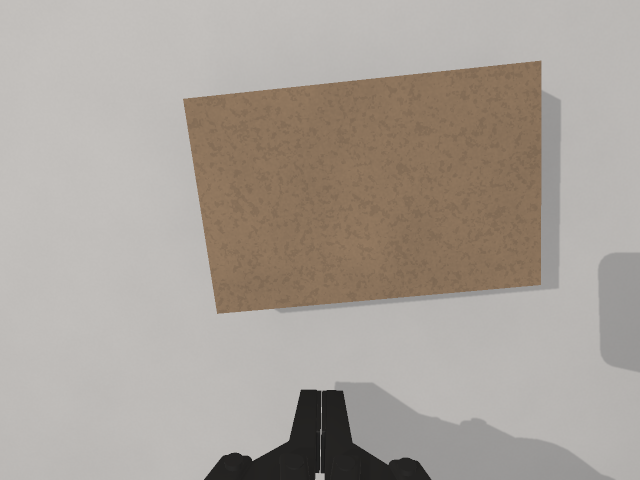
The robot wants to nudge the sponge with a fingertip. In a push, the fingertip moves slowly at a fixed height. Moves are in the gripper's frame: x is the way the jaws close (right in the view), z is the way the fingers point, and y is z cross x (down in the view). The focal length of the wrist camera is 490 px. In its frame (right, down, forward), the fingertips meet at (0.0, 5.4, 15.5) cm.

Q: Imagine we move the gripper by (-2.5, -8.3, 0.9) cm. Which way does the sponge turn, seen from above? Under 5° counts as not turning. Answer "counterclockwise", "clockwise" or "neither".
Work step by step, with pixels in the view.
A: The push goes from (321, 409) to (237, 138).
In the view, it goes mostly up.
The center of mass is at (365, 189).
The push's line passes left of the center of mass.
Pushing up, left of the center of mass, turns it clockwise.
Answer: clockwise

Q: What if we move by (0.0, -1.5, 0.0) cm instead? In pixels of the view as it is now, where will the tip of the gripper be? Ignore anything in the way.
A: (322, 368)
